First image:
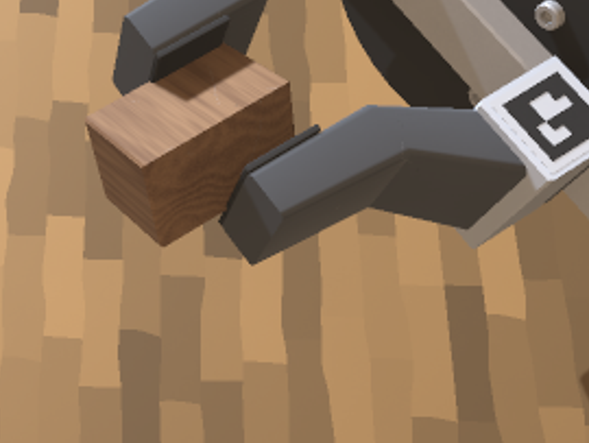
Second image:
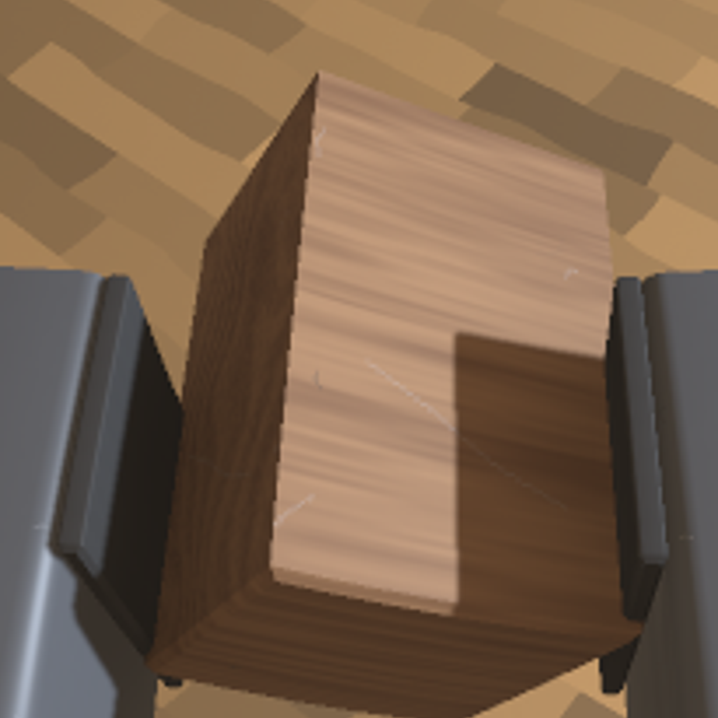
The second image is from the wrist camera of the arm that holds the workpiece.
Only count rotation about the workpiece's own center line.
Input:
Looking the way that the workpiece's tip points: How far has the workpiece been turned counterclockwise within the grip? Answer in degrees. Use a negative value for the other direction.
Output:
-29

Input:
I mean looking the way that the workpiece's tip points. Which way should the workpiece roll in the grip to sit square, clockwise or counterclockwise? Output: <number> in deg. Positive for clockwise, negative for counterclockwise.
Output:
-29

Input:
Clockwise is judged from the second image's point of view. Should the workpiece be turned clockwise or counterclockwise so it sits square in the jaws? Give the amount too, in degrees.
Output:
29 degrees counterclockwise
